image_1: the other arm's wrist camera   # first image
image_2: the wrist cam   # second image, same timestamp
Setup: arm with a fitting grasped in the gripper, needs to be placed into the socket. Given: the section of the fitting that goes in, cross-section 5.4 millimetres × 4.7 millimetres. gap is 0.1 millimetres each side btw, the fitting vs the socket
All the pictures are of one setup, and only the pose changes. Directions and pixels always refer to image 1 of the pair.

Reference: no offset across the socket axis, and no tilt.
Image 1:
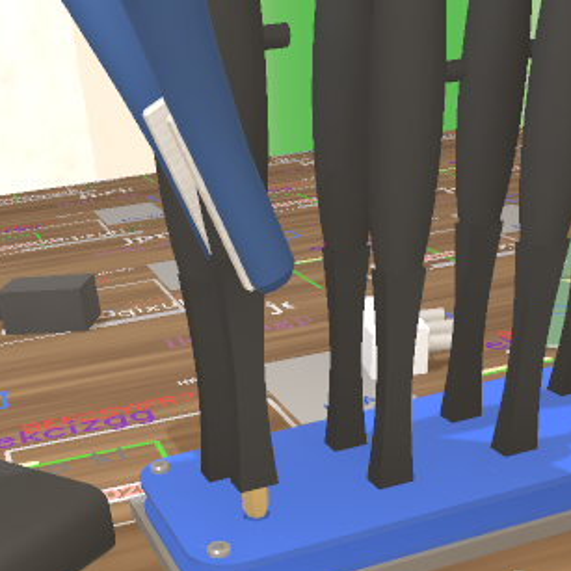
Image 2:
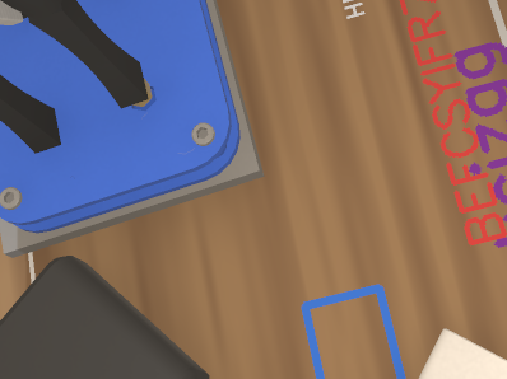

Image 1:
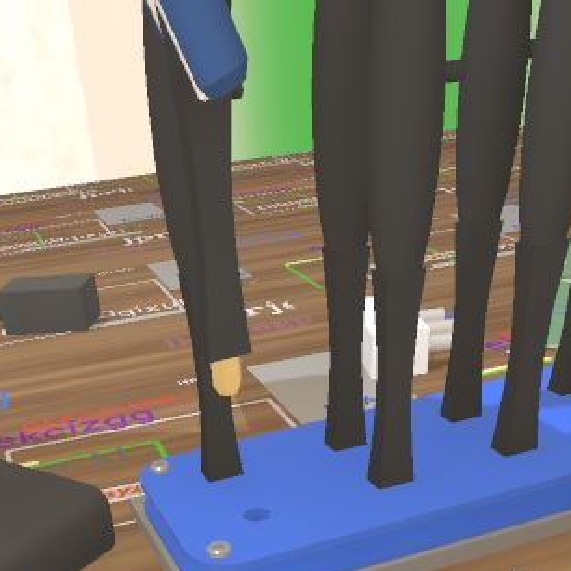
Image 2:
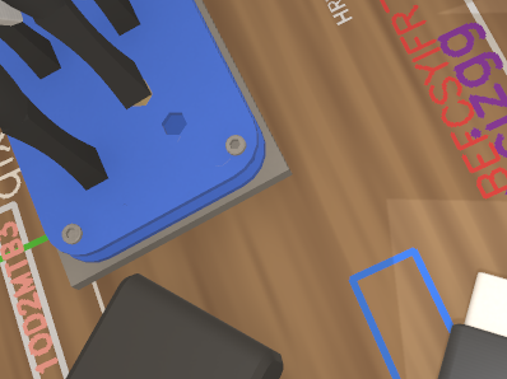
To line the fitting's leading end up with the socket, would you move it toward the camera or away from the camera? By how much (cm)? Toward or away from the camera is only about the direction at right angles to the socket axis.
0.13 cm away

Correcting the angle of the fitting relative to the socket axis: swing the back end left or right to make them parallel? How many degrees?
0°

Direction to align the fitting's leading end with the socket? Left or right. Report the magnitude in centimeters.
0.33 cm right

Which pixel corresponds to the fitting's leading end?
[228, 392]

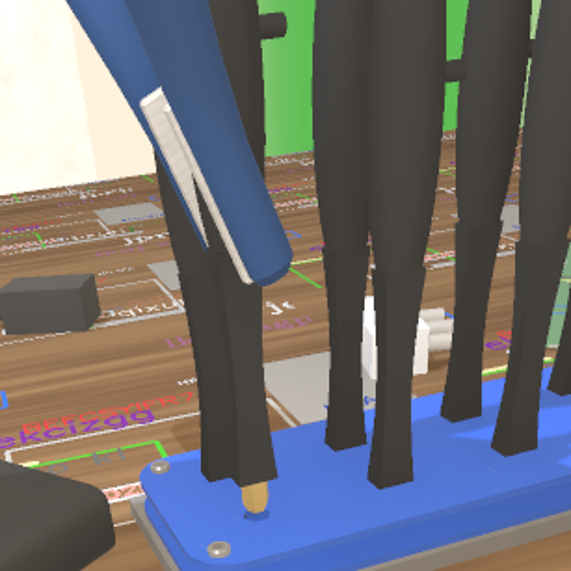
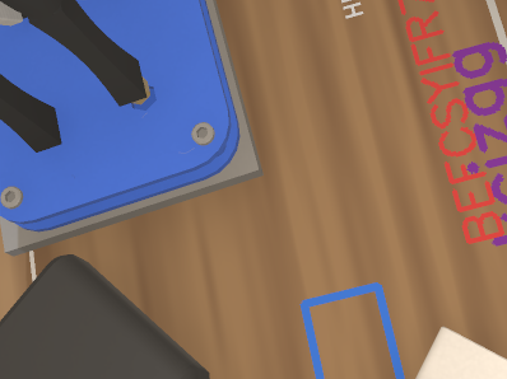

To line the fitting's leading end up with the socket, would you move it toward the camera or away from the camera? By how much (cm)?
0.00 cm

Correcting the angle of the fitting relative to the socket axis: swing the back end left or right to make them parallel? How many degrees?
0°

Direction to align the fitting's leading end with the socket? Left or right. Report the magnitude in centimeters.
0.00 cm

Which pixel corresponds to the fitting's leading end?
[256, 508]

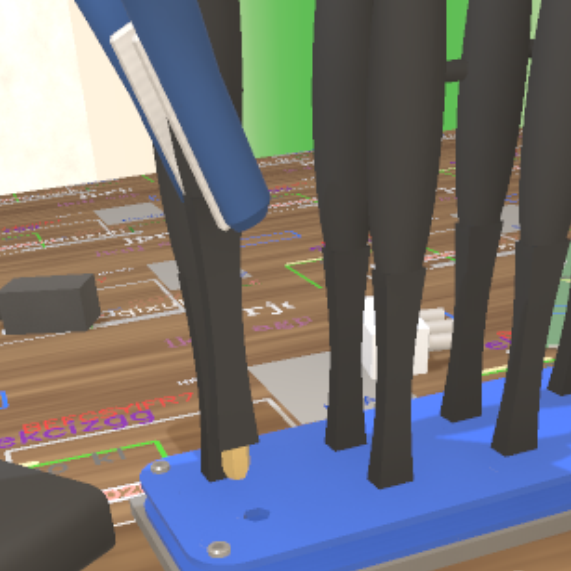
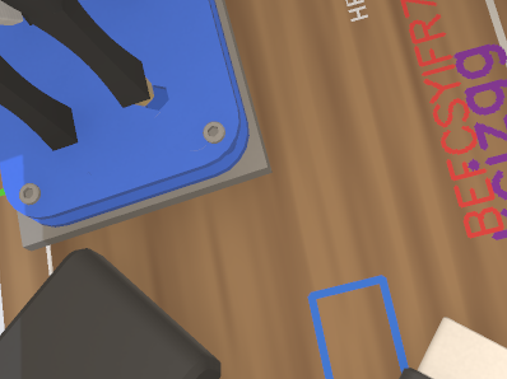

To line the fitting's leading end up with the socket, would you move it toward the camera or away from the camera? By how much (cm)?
0.11 cm away

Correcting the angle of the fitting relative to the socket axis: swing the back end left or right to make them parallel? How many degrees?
0°

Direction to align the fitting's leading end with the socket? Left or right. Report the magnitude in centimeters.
0.31 cm right

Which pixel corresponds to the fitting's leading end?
[237, 475]
